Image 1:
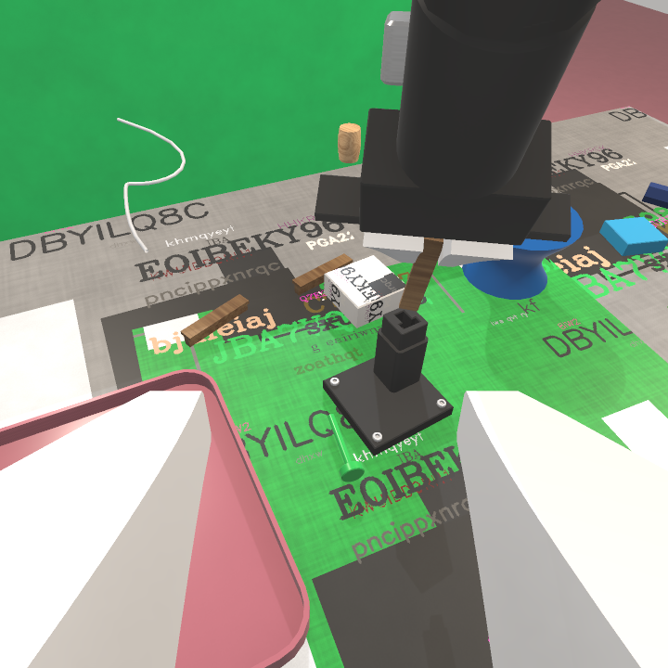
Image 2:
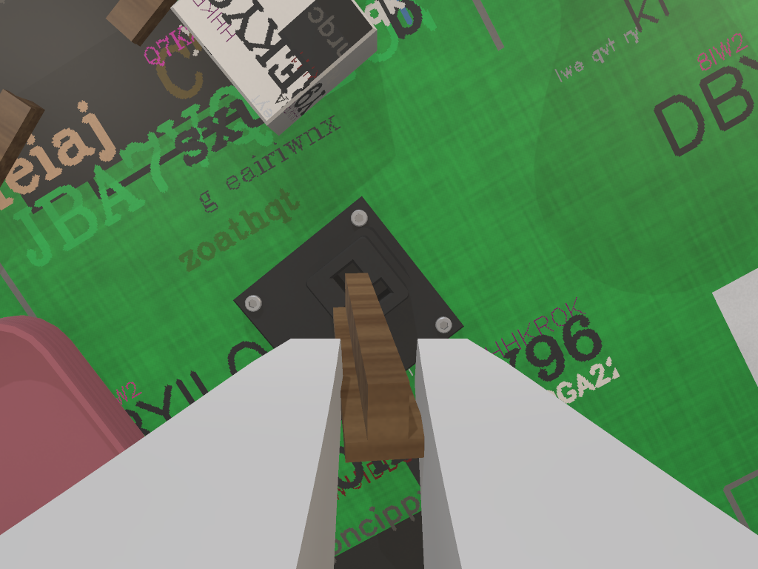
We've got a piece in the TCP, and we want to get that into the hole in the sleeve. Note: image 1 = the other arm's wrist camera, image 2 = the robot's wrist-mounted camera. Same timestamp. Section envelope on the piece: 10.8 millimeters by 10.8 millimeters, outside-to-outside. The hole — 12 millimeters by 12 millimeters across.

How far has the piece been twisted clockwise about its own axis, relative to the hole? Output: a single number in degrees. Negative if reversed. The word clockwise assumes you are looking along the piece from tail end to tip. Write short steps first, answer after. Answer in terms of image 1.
Across its tip, its midline runs from [399, 300] to [417, 304]
Matched to the hole, that would run from [400, 305] to [416, 299]
So it's rolled about 38° clockwise
Final answer: 38
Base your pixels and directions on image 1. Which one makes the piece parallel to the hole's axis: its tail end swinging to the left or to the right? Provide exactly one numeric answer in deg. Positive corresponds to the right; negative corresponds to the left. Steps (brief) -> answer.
Tip at [408, 302]
30 mm back along its center line: [421, 266]
If it were straight, that would be at [415, 260]
The difference has a component of 7.2 px to the right
At about 1.92 px/mm, that's 7.2 / 1.92 = 3.8 mm
Its tail end leans asin(3.8 / 30) = 7° that way, so its tip points to the left
Final answer: -7
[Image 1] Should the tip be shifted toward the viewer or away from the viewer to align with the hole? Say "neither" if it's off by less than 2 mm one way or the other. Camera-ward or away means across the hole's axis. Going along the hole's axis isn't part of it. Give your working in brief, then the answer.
Tip at [408, 302], hole at [405, 318]
Gap along the axis ≈ 12.6 mm
Pushed straight in, it lands at [406, 318]
Its miss has a component of 0.3 px away from the viewer
Scale that way ≈ 1.16 px/mm
Offset = 0.3 / 1.16 = 0.3 mm
Final answer: neither
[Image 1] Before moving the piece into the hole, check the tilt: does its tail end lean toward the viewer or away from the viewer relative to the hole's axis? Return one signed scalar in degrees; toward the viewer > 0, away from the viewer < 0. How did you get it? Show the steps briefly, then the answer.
If it were straight, the piece would be seen about 49° from end-on
It's seen about 42° from end-on
Its tail end leans 49 - 42 = 7° toward the viewer, so its tip points away from the viewer
Final answer: 7
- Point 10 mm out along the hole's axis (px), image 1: [407, 306]
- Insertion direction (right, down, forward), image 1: [-0.02, 0.70, 0.71]
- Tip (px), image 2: [356, 296]
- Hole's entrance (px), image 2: [357, 289]
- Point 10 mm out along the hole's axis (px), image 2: [355, 295]
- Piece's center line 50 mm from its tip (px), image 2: [384, 406]
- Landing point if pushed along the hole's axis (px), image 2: [358, 288]
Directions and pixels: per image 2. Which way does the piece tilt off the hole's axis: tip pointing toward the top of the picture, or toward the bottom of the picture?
Up
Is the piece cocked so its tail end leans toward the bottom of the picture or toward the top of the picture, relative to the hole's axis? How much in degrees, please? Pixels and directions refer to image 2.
Down, 8 deg
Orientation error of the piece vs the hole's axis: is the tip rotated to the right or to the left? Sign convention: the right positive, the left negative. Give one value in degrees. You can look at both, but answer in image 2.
-7
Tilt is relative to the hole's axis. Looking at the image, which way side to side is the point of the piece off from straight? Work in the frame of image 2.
Left
